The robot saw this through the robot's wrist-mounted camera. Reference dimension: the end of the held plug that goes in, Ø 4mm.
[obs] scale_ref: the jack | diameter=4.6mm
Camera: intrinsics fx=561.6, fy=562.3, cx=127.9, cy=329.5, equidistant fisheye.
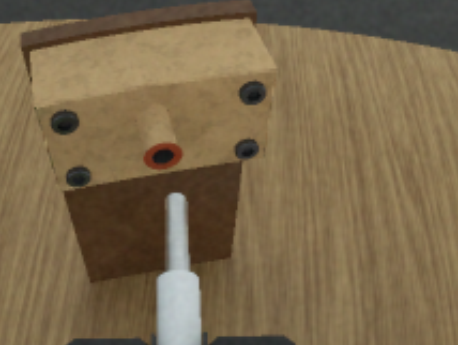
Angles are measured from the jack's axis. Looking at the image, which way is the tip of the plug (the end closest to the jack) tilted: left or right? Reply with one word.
right
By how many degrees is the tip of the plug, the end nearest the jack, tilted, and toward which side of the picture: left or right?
10.2° to the right
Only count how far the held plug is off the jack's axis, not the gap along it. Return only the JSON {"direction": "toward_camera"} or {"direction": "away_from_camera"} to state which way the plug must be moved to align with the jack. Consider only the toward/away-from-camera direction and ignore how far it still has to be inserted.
{"direction": "away_from_camera"}
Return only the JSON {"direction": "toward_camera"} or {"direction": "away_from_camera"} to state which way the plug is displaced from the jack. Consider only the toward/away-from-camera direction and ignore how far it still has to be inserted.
{"direction": "toward_camera"}
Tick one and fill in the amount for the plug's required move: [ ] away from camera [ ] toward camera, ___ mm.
Away from camera, 2.8 mm
